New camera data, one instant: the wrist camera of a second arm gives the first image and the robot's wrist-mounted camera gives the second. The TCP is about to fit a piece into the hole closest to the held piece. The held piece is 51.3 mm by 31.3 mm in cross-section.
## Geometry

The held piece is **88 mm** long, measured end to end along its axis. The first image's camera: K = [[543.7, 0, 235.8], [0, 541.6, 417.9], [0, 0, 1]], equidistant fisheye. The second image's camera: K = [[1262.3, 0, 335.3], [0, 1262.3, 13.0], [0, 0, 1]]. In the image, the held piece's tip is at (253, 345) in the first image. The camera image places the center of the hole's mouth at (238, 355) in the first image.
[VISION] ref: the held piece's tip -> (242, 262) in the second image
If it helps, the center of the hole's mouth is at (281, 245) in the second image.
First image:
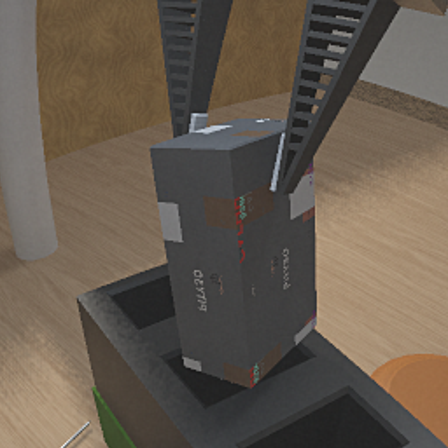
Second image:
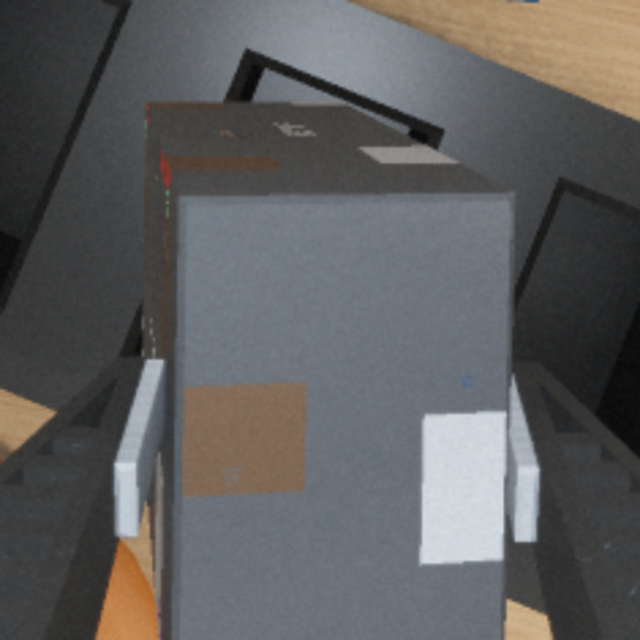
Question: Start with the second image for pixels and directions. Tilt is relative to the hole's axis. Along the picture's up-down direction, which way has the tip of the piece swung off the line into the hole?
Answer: Upward
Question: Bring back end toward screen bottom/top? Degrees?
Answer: Toward screen top, 3.9°
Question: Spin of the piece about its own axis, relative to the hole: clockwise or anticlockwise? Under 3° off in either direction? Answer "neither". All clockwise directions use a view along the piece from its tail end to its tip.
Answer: Anticlockwise
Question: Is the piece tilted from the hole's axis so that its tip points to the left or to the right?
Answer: Left
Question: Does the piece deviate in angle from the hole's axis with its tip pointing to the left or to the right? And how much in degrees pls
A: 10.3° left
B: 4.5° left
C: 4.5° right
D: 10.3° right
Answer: A
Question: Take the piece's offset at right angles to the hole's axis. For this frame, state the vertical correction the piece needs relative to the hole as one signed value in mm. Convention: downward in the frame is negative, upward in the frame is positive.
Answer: +1.6 mm
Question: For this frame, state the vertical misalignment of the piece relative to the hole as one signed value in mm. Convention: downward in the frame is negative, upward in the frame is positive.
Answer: -1.6 mm
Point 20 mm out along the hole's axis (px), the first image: (240, 318)
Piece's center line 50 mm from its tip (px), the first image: (244, 231)
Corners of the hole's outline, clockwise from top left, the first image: (166, 356), (265, 315), (310, 355), (206, 403)
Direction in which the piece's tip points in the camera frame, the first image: [0.08, 0.76, 0.64]
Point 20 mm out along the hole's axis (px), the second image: (276, 264)
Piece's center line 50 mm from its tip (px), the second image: (287, 354)
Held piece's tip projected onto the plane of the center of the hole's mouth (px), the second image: (245, 255)
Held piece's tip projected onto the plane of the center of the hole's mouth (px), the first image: (252, 359)
